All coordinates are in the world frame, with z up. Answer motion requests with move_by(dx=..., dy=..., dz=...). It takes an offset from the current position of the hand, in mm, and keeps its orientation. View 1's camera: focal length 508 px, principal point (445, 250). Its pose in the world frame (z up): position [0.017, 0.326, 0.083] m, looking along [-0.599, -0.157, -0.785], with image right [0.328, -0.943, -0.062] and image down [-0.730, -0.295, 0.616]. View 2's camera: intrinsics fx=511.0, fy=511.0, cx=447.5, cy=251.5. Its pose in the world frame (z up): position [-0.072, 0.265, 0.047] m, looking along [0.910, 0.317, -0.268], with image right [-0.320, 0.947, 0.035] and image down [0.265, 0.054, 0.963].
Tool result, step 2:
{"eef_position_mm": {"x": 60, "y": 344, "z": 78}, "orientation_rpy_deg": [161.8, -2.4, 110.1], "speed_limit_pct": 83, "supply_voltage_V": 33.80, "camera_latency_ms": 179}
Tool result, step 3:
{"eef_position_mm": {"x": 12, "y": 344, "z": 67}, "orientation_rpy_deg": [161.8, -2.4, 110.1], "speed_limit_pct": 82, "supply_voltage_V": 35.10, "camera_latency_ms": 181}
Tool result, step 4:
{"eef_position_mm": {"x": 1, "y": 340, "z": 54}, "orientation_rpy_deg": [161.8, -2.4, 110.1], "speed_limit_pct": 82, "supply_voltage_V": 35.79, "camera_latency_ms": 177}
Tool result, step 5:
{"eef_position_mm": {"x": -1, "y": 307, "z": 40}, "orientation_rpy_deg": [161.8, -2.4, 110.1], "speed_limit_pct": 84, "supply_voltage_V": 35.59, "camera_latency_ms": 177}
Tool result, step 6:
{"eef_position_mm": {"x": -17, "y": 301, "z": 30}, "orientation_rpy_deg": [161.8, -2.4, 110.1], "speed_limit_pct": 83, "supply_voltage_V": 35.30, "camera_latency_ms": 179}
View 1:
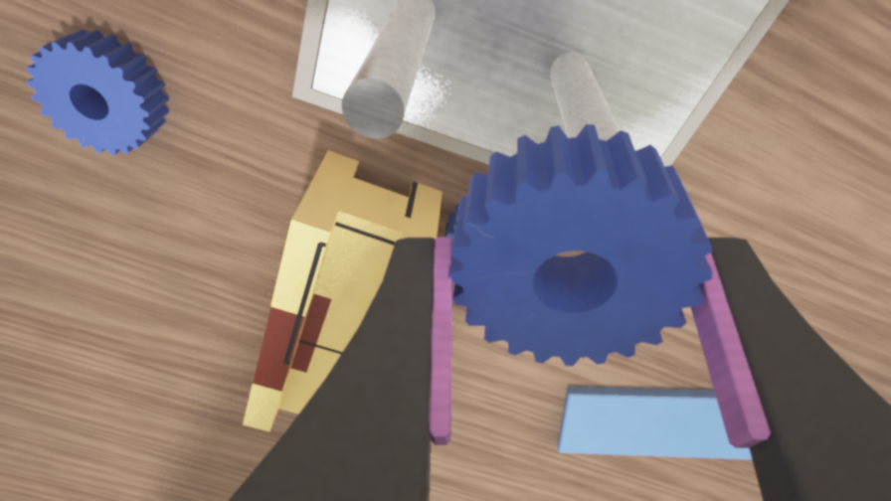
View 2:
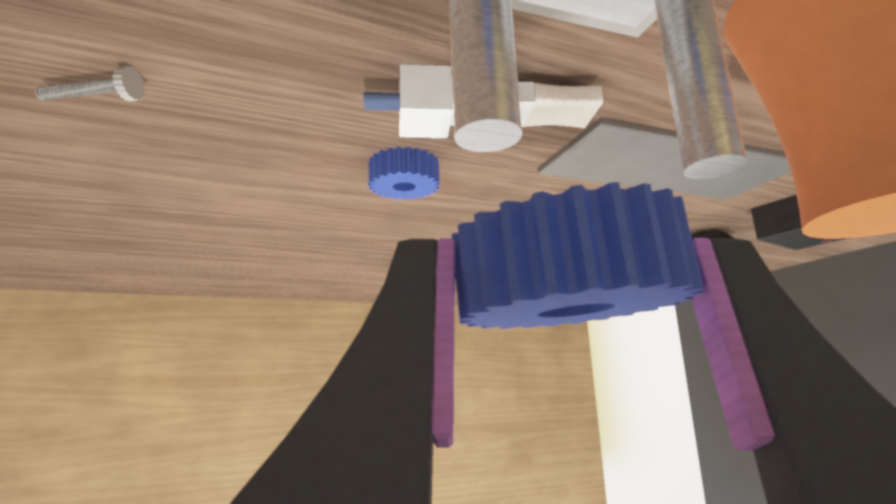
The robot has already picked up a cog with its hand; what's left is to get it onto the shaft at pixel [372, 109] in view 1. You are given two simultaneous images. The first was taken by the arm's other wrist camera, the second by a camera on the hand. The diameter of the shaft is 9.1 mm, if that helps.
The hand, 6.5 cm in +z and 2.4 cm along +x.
move_by(dx=24, dy=0, dz=65)
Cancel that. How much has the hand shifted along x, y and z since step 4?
{"x": -18, "y": -39, "z": -24}
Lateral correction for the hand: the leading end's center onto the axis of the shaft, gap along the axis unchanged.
move_by(dx=1, dy=30, dz=0)
